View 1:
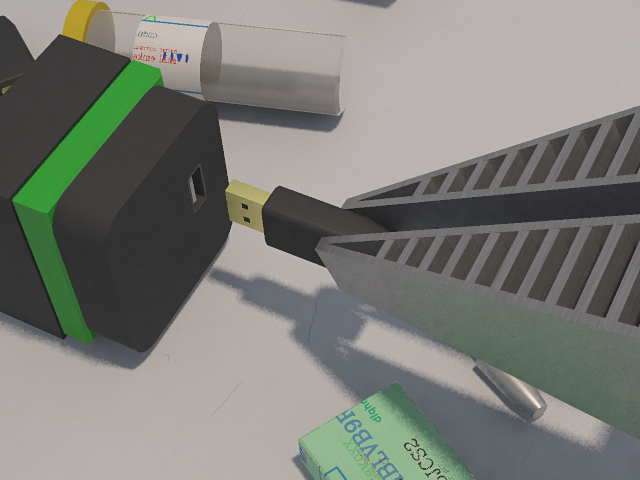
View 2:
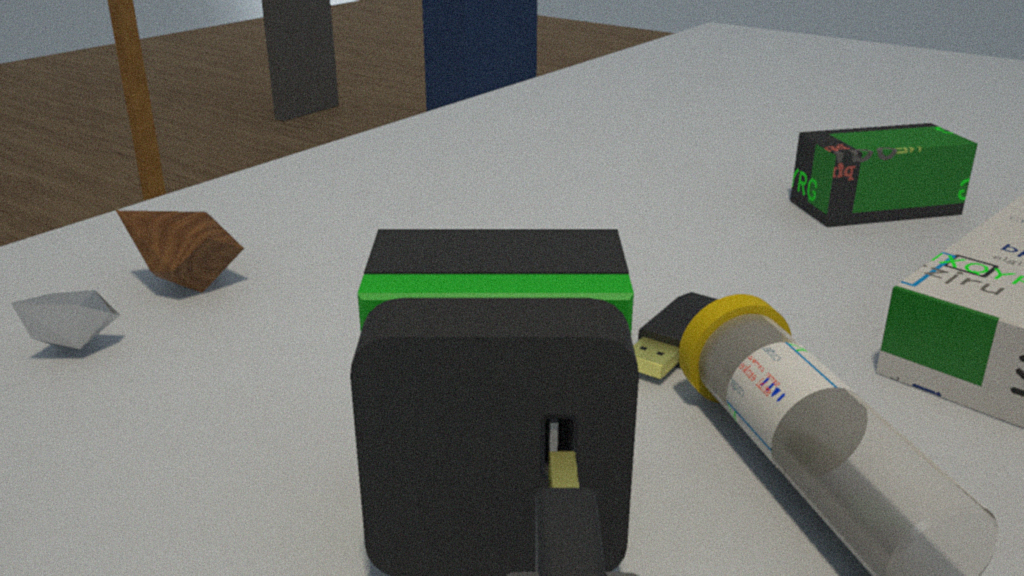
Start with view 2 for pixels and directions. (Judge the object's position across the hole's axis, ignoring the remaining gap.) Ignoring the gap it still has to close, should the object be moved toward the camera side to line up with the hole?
No
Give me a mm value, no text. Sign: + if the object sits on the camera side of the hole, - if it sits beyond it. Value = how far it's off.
0.7
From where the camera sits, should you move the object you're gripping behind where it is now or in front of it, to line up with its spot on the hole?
Behind
